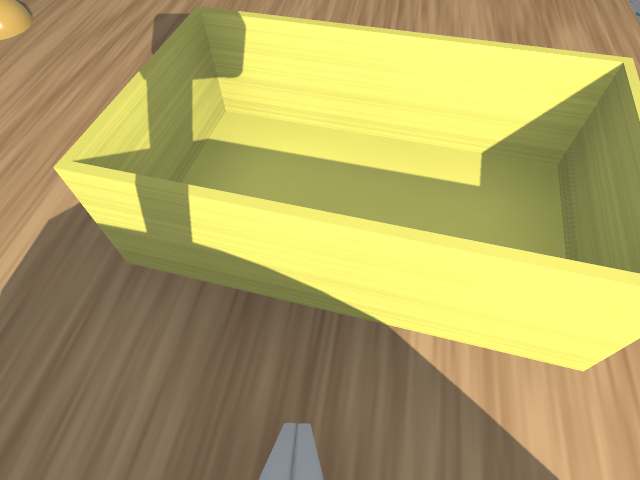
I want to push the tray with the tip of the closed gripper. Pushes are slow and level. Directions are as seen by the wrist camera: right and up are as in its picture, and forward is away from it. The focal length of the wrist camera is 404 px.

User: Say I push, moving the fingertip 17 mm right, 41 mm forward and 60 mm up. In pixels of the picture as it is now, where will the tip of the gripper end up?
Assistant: (342, 246)

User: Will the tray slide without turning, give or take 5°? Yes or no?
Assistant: Yes

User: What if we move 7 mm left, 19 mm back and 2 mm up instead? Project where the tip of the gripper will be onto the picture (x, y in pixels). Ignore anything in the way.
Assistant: (270, 459)

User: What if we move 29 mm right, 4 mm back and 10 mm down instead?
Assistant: (388, 469)

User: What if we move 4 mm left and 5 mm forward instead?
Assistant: (287, 425)

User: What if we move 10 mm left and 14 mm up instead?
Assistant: (266, 389)
